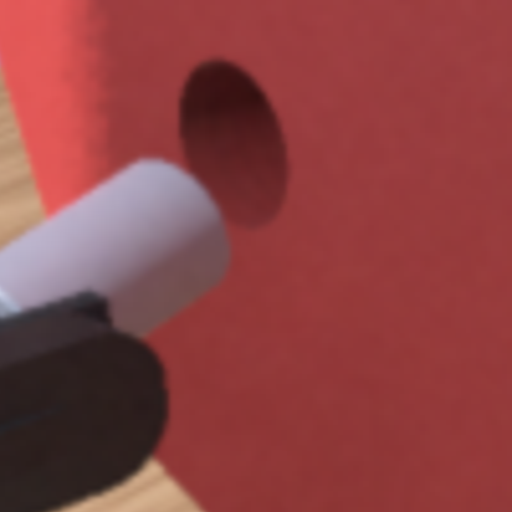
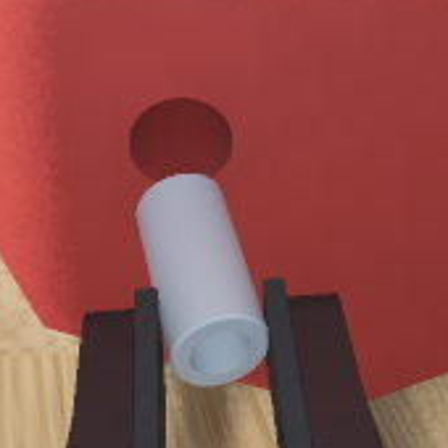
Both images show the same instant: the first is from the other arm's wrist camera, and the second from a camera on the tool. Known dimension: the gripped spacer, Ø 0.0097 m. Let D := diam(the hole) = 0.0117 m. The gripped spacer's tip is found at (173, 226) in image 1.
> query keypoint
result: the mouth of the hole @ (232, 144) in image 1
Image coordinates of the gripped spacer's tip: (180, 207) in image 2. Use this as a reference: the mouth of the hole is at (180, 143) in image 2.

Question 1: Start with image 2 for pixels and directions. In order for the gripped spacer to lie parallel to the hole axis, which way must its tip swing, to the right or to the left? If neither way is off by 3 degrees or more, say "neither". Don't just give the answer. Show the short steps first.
Tip at (180, 207)
10 mm back along its center line: (201, 283)
If it were straight, that would be at (182, 273)
The difference has a component of 18.5 px to the right
At about 10.01 px/mm, that's 18.5 / 10.01 = 1.8 mm
Its back end leans asin(1.8 / 10) = 10° that way, so its tip points to the left
So: Right
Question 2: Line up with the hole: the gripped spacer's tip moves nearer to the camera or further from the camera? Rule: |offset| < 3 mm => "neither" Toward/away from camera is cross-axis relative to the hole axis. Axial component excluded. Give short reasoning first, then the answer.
Image 2: tip at (180, 207), hole at (180, 143)
Image 1: tip at (173, 226), hole at (232, 144)
Let g be the gap along the axis, d the offset away from image 2's camera, and s the offset to the right in image 2
s ≈ -0.4 mm
In image 2 it looks 6.7 mm out along the axis: 0.57 g + 0.82 d = 6.7
In image 1 it looks 5.4 mm out along the axis: 0.81 g + 0.23 d - 0.53 s = 5.4
Solving: g = 5.1 mm, d = 4.6 mm
So: Nearer
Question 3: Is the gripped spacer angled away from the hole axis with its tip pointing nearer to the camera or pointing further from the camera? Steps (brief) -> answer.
If it were straight, the gripped spacer would be seen about 38° from end-on
It's seen about 48° from end-on
Its back end leans 48 - 38 = 10° further from the camera, so its tip points nearer to the camera
So: Nearer
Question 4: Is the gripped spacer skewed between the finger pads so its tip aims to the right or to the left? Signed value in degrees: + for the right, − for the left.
-10
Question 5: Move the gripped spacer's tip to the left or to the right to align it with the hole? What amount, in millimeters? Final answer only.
0.4 mm right
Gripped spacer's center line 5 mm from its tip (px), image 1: (124, 259)
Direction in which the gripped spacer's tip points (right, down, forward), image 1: [0.56, -0.52, 0.65]
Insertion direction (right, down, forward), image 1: [0.71, -0.33, 0.63]
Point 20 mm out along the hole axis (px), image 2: (186, 270)
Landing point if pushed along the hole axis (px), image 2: (178, 178)
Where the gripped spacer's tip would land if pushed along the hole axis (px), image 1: (232, 208)
